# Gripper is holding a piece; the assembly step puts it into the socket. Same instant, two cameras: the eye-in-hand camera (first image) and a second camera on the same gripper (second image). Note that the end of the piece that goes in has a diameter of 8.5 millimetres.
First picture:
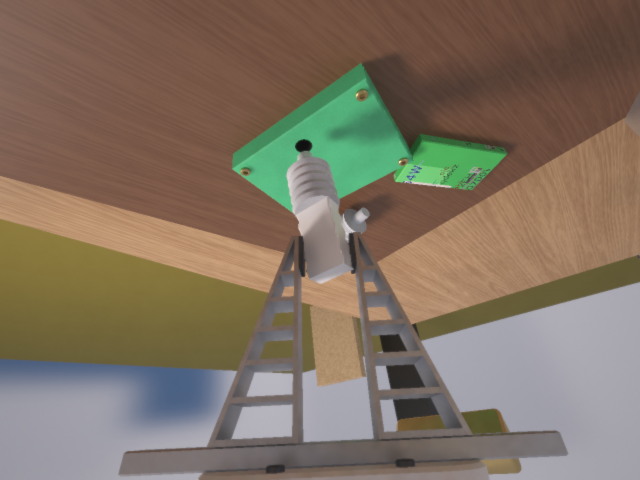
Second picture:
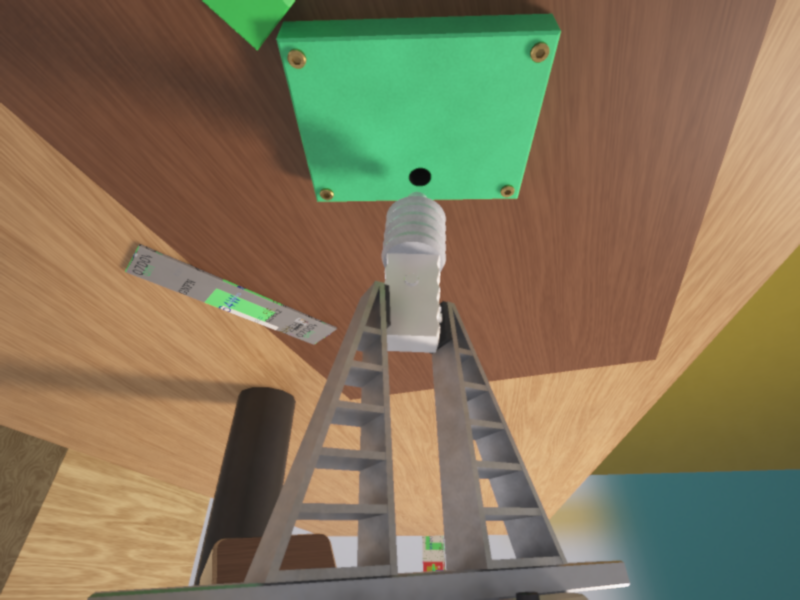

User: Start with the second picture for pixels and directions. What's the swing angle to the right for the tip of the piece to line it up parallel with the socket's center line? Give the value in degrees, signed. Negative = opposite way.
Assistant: -3.0
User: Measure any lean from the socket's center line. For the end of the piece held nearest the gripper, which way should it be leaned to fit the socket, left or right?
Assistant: right
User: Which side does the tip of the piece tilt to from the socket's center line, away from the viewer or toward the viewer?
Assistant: Away
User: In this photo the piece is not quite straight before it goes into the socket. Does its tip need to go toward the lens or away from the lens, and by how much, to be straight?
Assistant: Toward the lens, 3.3°
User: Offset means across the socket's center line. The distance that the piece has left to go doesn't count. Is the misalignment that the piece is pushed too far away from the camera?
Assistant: Yes
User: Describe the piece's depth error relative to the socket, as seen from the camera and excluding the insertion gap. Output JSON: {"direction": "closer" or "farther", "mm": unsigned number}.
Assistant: {"direction": "farther", "mm": 2}
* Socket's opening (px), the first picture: (303, 146)
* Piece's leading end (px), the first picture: (305, 156)
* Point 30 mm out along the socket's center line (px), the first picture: (308, 186)
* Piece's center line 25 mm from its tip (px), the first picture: (313, 192)
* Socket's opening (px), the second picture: (420, 177)
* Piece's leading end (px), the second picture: (416, 199)
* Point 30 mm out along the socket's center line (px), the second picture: (421, 228)
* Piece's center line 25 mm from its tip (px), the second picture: (414, 242)
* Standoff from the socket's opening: 11 mm
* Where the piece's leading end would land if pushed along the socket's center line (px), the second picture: (416, 181)
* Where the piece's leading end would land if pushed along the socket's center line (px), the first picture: (303, 142)
